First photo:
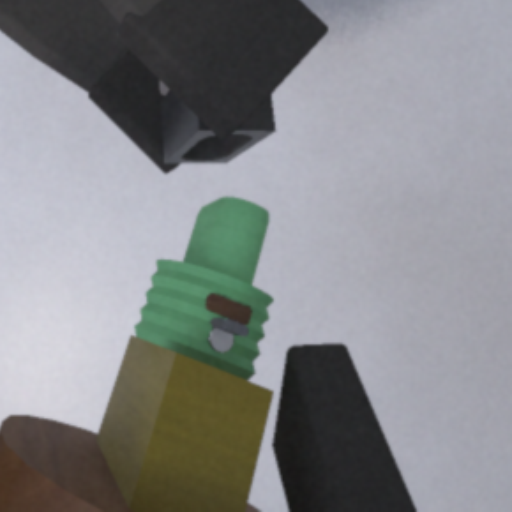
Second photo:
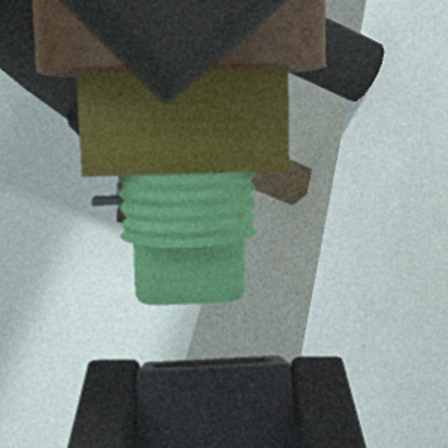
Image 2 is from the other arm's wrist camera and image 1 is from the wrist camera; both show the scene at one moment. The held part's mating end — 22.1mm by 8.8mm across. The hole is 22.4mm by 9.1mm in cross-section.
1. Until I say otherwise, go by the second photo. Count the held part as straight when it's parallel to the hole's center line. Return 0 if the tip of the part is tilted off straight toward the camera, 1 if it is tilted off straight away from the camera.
1
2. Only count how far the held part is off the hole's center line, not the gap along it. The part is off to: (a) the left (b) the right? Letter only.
a
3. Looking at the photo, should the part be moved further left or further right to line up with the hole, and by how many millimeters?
Further right, 4 mm
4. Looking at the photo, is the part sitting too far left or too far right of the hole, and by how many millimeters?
Too far left, 4 mm
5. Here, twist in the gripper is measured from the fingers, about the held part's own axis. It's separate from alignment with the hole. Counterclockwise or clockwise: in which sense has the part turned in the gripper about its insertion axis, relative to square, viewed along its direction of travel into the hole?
Clockwise
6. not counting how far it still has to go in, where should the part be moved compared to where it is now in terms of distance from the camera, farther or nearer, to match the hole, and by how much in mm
nearer, 1 mm
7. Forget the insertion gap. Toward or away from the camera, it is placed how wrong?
Too far away from the camera
